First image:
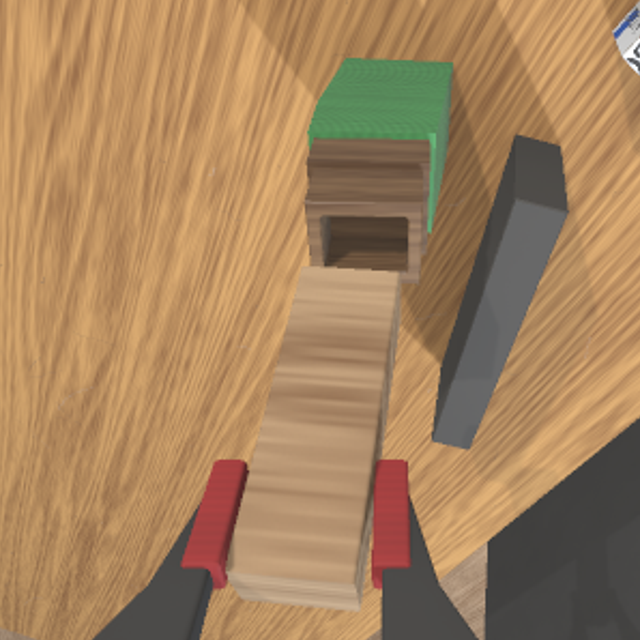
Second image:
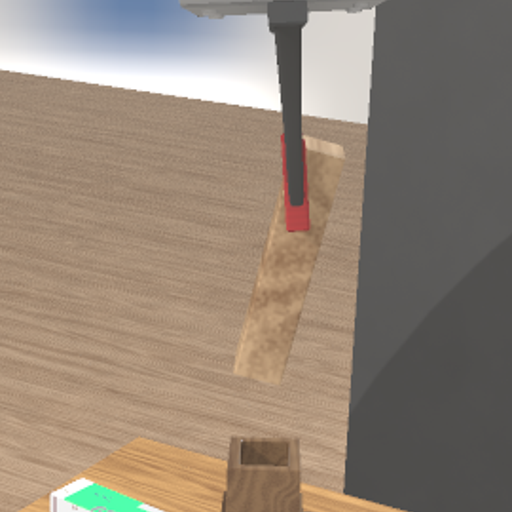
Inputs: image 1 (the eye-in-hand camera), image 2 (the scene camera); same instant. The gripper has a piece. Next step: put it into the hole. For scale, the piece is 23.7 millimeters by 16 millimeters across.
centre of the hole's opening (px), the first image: (364, 245)
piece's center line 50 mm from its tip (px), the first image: (319, 468)
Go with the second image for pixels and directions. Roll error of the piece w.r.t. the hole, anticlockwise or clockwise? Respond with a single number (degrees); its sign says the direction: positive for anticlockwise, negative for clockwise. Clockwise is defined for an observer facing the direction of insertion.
0
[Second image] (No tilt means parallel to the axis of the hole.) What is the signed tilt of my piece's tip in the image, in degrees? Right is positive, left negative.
-13°
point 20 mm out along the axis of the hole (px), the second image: (266, 396)
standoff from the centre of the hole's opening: 30.5 mm
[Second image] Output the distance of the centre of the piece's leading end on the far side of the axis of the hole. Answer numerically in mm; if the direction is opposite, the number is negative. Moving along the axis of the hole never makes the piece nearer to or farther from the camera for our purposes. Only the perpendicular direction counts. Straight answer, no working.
-0.9
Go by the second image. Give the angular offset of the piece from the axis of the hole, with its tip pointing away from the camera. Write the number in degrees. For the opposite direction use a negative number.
+4
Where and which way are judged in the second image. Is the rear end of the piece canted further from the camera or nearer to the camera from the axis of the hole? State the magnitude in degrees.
nearer, 4°
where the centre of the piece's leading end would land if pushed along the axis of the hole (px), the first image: (361, 234)
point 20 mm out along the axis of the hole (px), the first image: (359, 283)
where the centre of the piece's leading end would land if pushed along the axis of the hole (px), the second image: (254, 453)
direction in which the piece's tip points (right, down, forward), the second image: [-0.28, 0.90, 0.33]
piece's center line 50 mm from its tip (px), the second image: (297, 226)
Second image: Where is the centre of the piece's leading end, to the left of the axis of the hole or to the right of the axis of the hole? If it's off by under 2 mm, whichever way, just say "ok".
left
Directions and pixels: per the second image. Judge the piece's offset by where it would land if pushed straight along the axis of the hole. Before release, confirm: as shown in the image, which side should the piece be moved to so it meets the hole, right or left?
Right
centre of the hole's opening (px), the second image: (264, 452)
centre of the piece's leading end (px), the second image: (258, 367)
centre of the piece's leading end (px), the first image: (352, 293)
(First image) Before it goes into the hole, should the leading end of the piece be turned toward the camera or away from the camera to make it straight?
away
